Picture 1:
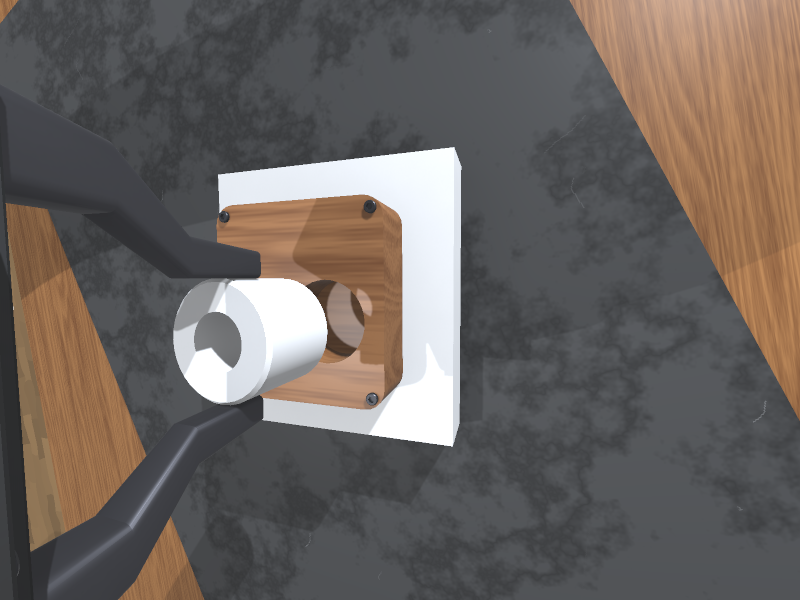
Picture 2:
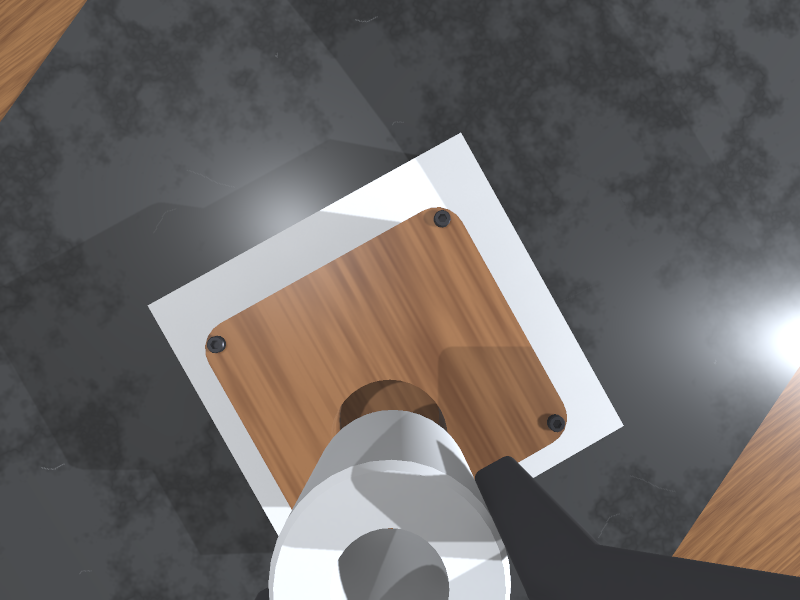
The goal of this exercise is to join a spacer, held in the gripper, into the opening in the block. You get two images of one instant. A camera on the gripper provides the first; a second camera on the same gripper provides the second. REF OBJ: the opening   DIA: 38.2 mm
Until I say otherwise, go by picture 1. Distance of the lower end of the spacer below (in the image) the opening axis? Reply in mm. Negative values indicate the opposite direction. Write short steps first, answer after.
Leading end at [283, 329], opening at [325, 321]
Gap along the axis ≈ 31.0 mm
Pushed straight in, it lands at [325, 319]
Its miss has a component of 2.6 px up in the image
Scale that way ≈ 2.21 px/mm
Offset = 2.6 / 2.21 = 1.2 mm
=> -1.2

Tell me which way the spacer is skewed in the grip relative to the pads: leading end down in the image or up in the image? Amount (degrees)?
Down, 1 degree

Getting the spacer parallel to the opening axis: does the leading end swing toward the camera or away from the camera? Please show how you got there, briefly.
If it were straight, the spacer would be seen about 37° from end-on
It's seen about 39° from end-on
Its back end leans 39 - 37 = 2° away from the camera, so its leading end points toward the camera
=> Away

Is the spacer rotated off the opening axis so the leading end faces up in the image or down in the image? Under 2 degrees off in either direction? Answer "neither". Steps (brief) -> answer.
Leading end at [283, 329]
20 mm back along its center line: [240, 337]
If it were straight, that would be at [243, 338]
The difference has a component of 1.4 px up in the image
At about 3.23 px/mm, that's 1.4 / 3.23 = 0.4 mm
Its back end leans asin(0.4 / 20) = 1° that way, so its leading end points down in the image
=> neither

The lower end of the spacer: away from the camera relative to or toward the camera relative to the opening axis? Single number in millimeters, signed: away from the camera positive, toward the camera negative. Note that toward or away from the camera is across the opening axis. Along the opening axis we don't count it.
-0.3
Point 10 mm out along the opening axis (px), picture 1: [313, 324]
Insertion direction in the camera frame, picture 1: [0.29, -0.06, 0.96]
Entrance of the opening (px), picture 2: [389, 438]
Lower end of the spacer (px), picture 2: [392, 489]
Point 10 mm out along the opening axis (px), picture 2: [389, 452]
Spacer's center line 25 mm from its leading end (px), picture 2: [390, 570]
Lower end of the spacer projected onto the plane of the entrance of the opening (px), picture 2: [392, 436]
